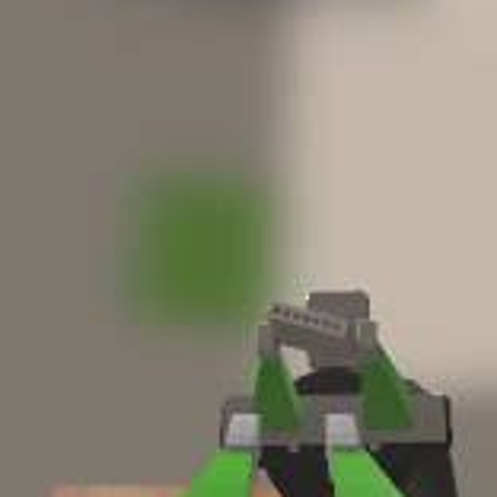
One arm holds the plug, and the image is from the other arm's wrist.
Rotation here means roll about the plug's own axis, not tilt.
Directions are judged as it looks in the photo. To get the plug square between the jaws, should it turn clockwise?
No
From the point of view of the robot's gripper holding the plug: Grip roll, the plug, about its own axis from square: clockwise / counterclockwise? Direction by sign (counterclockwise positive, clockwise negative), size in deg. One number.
+20
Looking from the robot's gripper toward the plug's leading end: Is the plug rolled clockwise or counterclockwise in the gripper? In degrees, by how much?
20° counterclockwise
